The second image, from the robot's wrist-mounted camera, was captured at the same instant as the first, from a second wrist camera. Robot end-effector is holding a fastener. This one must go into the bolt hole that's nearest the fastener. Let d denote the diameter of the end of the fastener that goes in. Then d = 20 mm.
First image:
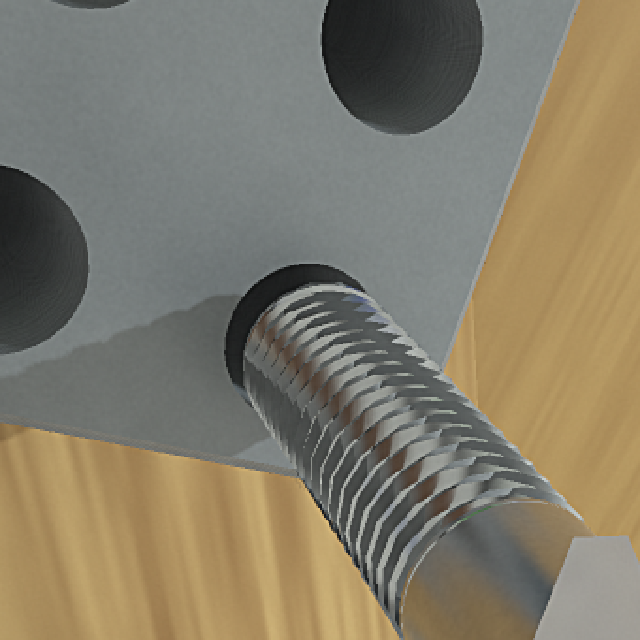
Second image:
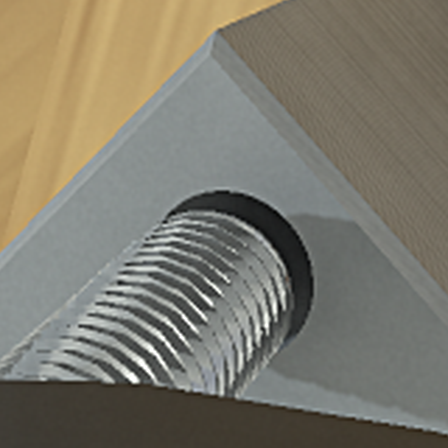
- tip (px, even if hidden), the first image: x=321, y=360
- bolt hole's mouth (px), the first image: x=305, y=345
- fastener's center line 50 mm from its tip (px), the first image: x=474, y=558
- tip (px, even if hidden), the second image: x=209, y=292
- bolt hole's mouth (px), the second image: x=229, y=277
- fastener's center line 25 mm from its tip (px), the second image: x=133, y=372
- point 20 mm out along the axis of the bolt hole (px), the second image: x=153, y=330
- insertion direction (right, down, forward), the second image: [0.52, -0.34, 0.78]
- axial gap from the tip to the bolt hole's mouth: 5.6 mm
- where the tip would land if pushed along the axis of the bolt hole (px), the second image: x=229, y=278
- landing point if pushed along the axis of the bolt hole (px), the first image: x=304, y=344
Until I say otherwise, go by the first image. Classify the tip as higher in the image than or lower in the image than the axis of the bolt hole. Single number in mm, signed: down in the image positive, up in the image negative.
-0.1
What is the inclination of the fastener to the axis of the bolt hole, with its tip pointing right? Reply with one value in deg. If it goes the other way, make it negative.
6.5
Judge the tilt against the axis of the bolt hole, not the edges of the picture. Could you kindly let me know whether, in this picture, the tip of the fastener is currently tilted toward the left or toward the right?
The tip is tilted toward the right.
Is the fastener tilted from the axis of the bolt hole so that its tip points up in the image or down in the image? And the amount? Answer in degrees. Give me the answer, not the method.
up, 0.2°
